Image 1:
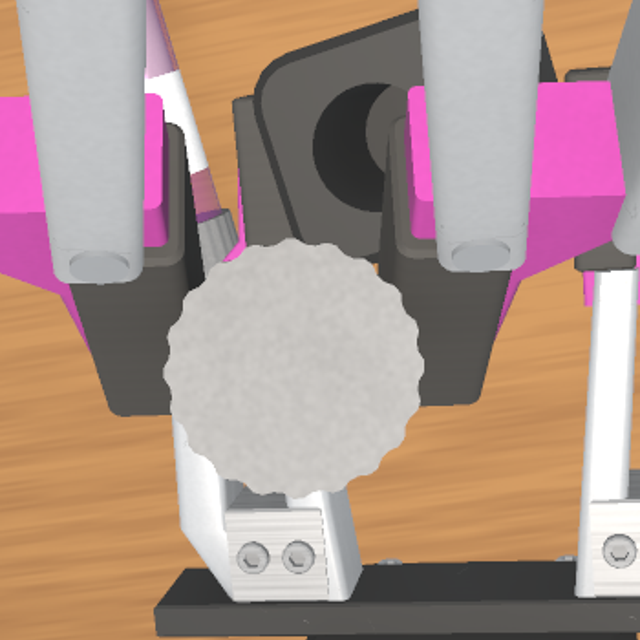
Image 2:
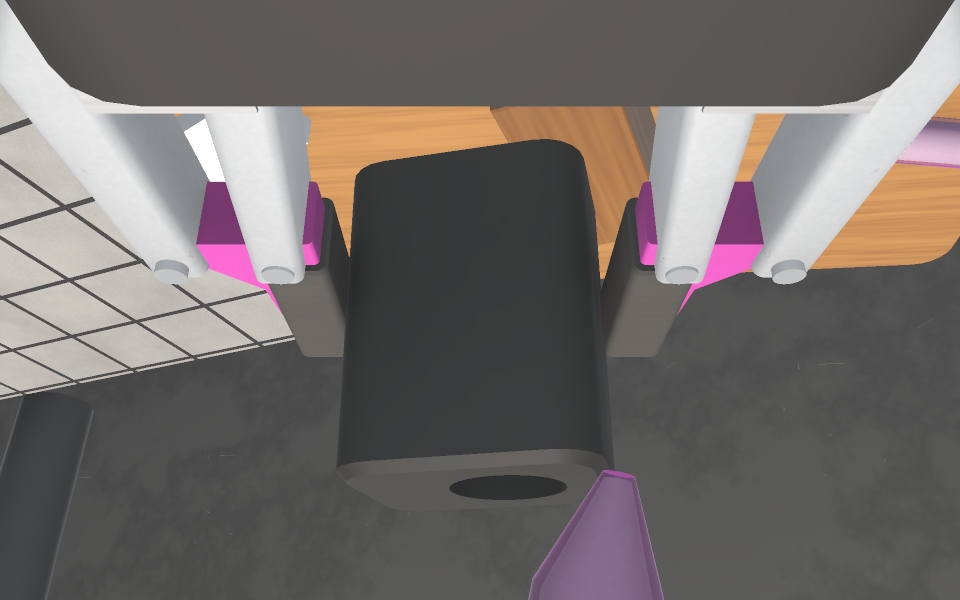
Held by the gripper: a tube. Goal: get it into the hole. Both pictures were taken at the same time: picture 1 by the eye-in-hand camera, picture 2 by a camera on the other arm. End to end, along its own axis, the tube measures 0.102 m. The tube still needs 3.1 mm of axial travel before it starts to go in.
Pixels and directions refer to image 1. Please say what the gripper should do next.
Tilt the tube's tail end 12.6 degrees left and 7.3 degrees toward the bottom of the picture, pivoting on its tip. Shift the tube 11.7 mm right and 24.1 mm toward the top of the picture. Then push it straight in.
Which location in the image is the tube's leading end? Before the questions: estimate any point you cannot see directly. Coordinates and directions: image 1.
[292, 313]
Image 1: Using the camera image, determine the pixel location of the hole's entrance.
[375, 147]
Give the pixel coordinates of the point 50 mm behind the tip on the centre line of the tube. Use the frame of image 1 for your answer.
[293, 333]
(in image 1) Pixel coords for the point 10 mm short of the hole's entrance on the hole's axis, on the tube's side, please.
[363, 152]
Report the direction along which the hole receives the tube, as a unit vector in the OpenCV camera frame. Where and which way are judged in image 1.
[0.18, -0.19, 0.96]
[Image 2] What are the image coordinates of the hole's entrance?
[508, 488]
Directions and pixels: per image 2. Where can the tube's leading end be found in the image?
[619, 474]
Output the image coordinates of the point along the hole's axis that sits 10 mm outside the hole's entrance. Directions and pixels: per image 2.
[509, 554]
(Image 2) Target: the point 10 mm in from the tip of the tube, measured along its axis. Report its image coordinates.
[605, 552]
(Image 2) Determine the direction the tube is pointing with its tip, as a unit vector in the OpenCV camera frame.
[0.22, -0.93, 0.31]
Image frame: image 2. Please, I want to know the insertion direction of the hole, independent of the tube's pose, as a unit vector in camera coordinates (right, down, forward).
[-0.01, -0.91, 0.42]
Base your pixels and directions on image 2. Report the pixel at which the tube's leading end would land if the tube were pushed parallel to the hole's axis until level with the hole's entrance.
[617, 450]
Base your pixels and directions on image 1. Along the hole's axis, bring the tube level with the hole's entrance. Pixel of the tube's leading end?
[297, 310]
